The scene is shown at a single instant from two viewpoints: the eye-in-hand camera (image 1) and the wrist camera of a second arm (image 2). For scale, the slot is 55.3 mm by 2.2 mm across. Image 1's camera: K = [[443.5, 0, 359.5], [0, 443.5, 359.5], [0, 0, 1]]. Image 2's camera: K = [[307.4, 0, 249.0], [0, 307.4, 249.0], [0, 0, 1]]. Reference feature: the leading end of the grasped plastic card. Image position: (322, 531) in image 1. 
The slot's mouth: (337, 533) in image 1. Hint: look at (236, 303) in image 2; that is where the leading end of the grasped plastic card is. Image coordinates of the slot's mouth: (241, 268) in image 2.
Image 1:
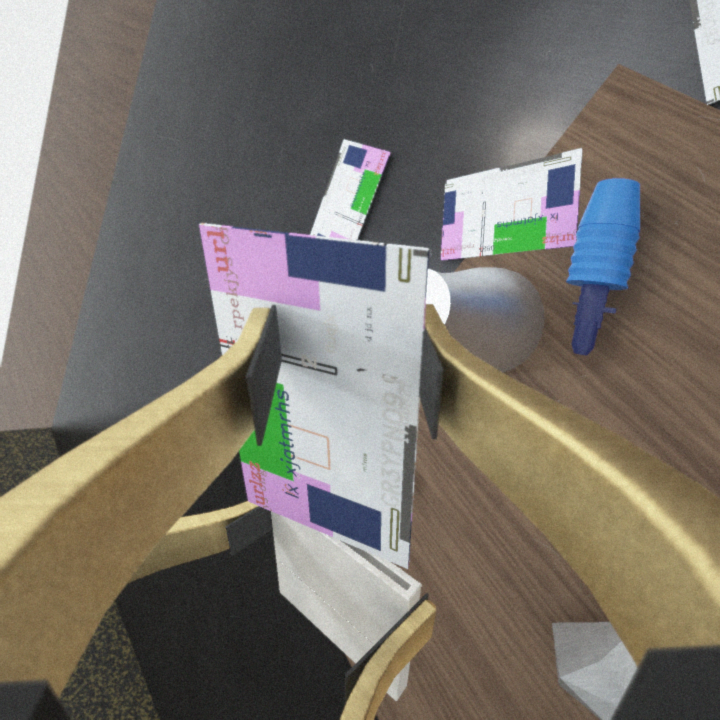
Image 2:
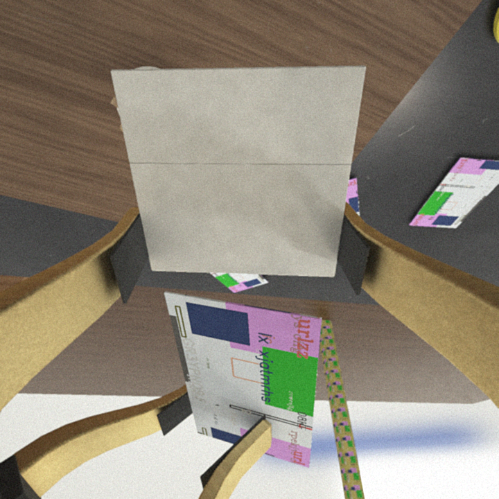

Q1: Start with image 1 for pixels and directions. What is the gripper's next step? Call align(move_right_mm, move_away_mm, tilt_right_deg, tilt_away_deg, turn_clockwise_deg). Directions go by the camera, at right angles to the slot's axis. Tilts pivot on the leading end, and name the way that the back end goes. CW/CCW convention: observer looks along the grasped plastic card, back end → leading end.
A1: align(4.6, 6.2, 2, -2, 13)
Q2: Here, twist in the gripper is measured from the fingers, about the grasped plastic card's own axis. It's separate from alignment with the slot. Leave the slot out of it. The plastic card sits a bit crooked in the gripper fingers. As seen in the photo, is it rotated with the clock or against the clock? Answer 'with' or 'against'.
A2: with
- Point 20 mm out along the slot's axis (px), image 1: (337, 487)
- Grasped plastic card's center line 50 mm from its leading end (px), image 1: (311, 386)
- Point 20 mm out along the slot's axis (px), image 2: (243, 314)
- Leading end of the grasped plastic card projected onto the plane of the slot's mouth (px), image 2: (236, 282)
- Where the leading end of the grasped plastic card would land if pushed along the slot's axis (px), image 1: (322, 550)
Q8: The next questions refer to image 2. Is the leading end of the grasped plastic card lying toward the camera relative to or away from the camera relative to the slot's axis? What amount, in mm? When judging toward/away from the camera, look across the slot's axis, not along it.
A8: Toward, 7.4 mm
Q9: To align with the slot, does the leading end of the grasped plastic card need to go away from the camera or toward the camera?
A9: Away
